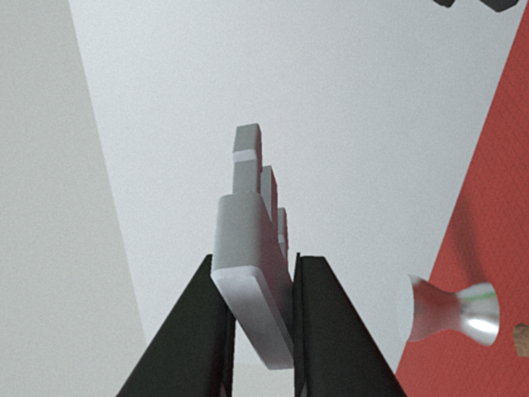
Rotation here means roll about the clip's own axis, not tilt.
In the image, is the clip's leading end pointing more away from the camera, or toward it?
Away

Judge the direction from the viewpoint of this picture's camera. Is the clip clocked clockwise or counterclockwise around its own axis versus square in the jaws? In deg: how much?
Counterclockwise, 14°

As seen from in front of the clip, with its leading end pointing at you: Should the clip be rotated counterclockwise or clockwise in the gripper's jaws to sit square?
Counterclockwise

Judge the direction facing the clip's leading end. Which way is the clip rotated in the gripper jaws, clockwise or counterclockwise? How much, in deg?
Clockwise, 14°
